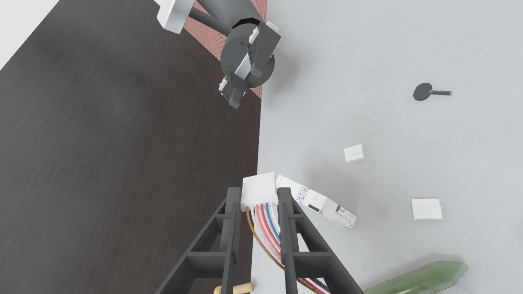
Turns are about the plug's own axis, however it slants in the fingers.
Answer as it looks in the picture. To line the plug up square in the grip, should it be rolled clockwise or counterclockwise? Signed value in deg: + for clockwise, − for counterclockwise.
15

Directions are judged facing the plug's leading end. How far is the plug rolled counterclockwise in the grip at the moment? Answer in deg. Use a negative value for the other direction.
-15

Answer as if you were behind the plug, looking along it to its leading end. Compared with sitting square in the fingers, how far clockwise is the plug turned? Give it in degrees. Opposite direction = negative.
-15
